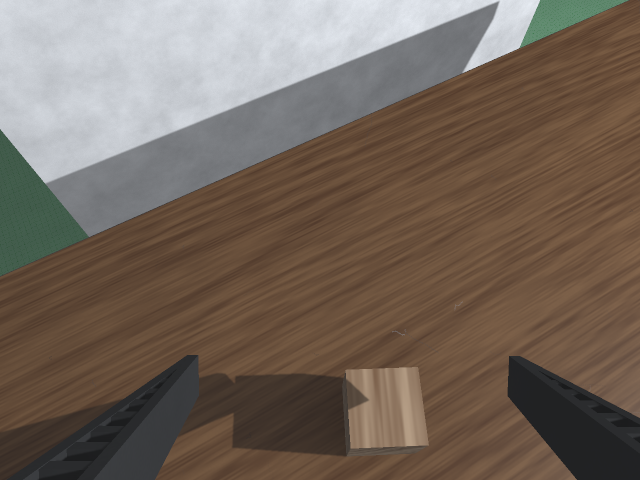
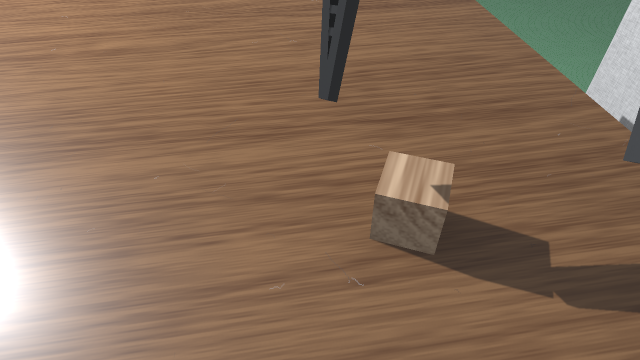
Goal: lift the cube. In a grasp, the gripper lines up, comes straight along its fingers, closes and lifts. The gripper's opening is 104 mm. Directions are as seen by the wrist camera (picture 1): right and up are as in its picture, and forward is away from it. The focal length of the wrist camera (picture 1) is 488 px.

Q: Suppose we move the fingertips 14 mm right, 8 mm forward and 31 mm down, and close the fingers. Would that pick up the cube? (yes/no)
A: no

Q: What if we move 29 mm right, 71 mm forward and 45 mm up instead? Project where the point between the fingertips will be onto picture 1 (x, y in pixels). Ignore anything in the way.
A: (404, 242)

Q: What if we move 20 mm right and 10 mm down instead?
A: (412, 405)
